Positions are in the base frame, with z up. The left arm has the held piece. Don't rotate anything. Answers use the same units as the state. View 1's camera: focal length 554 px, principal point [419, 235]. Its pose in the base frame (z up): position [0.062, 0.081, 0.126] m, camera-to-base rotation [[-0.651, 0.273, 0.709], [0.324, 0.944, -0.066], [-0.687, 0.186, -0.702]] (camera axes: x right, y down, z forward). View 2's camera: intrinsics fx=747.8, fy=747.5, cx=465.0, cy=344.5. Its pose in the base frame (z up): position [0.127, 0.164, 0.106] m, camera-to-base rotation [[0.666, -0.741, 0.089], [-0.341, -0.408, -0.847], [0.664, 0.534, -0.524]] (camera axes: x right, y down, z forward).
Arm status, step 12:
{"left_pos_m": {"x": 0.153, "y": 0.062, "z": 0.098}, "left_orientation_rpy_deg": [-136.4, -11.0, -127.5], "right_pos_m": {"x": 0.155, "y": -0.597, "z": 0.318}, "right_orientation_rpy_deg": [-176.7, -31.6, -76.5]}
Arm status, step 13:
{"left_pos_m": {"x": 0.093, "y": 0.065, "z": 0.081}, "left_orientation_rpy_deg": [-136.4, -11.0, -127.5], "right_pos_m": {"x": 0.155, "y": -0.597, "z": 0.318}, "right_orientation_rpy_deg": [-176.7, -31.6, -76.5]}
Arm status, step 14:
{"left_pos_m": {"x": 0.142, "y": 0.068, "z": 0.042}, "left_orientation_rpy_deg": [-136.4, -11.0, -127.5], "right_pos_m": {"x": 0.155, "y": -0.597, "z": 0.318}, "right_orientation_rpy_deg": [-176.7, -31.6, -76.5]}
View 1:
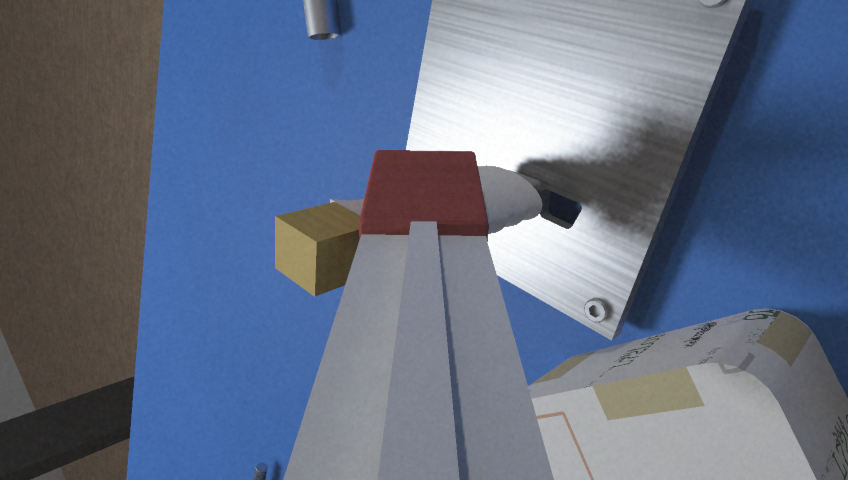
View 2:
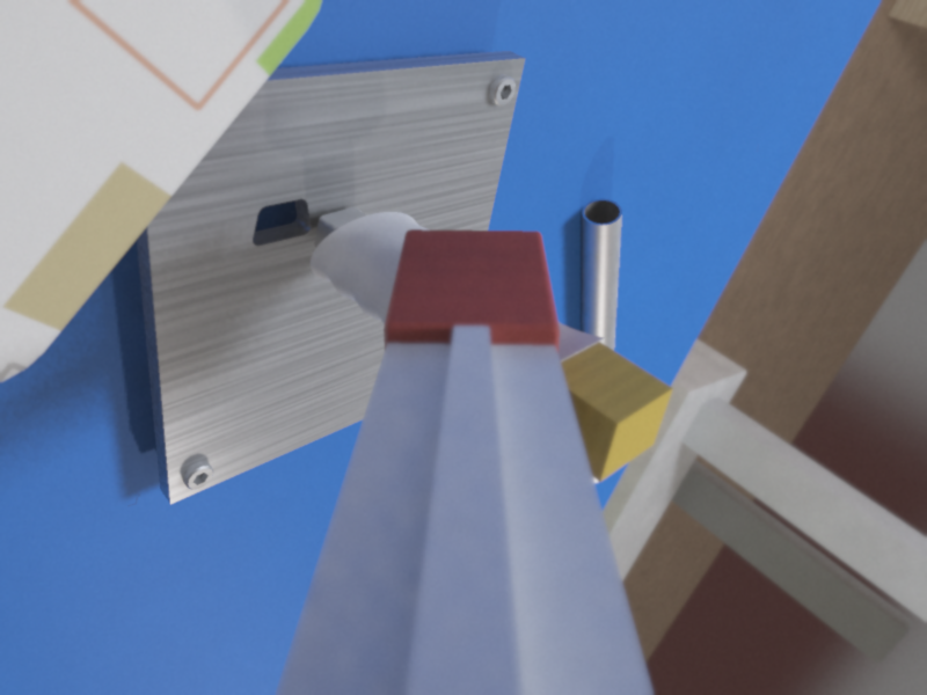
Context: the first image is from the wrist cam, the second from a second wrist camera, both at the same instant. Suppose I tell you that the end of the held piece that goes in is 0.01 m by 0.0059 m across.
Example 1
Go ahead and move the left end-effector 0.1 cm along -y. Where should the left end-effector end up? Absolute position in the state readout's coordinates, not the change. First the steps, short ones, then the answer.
Now at {"x": 0.142, "y": 0.068, "z": 0.042}
Move by {"x": 0.000, "y": -0.001, "z": 0.000}
x: 0.142 + 0.000 = 0.142
y: 0.068 - 0.001 = 0.067
z: 0.042 + 0.000 = 0.042
So: {"x": 0.142, "y": 0.067, "z": 0.042}
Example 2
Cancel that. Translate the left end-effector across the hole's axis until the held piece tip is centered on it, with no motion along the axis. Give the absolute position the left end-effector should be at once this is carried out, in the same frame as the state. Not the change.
{"x": 0.136, "y": 0.076, "z": 0.042}
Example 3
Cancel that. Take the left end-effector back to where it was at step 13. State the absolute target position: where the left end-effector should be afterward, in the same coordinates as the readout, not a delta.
{"x": 0.093, "y": 0.065, "z": 0.081}
